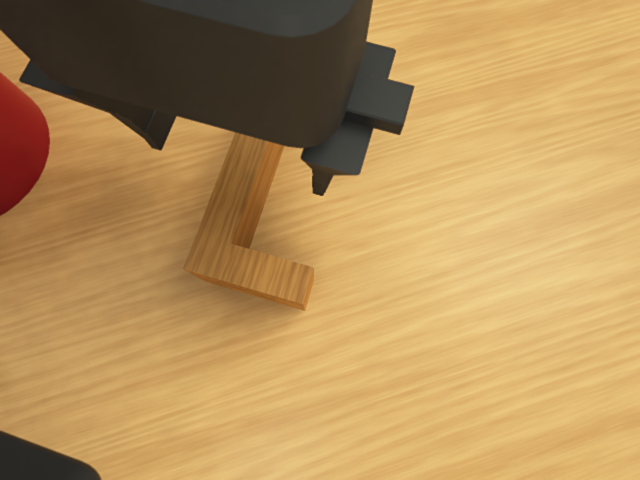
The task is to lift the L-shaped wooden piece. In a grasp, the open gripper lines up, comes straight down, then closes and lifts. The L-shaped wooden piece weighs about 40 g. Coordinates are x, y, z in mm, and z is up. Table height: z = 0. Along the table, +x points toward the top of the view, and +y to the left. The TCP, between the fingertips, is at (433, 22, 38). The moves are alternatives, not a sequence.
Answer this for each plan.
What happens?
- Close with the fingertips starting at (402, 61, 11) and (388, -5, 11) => A finger hits the L-shaped wooden piece on the way in.
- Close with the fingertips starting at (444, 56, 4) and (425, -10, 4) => It's held firmly, and lifts cleanly.
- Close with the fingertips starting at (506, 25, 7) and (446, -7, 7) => It slips out of the fingers as they lift.
